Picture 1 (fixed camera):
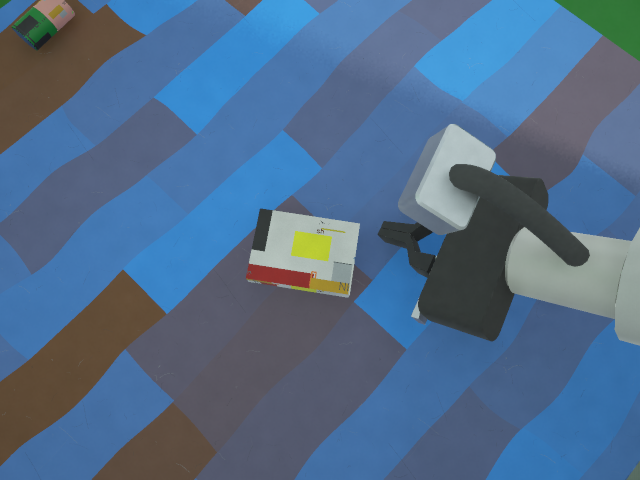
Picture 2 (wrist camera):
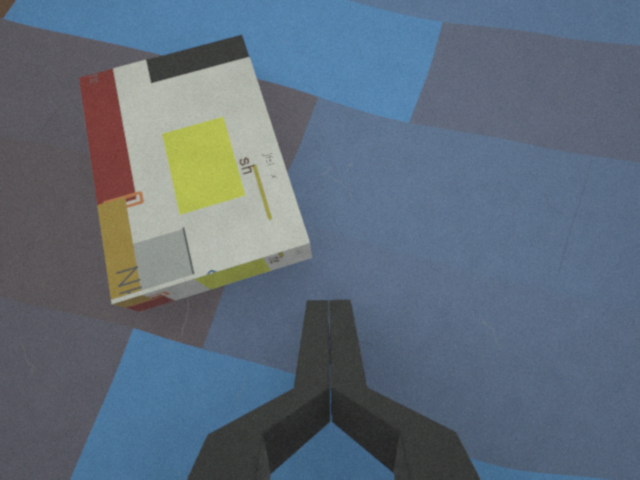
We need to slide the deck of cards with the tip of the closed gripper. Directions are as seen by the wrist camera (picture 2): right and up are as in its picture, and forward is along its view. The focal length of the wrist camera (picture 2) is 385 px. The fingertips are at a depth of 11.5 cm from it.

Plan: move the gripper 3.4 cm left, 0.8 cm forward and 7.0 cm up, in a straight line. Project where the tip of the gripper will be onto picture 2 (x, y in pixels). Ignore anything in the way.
[223, 93]

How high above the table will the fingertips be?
2.3 cm

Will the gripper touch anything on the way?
Yes.

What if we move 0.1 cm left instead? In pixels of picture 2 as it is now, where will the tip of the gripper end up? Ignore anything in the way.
[324, 317]

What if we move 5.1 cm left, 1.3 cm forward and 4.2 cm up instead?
[176, 184]
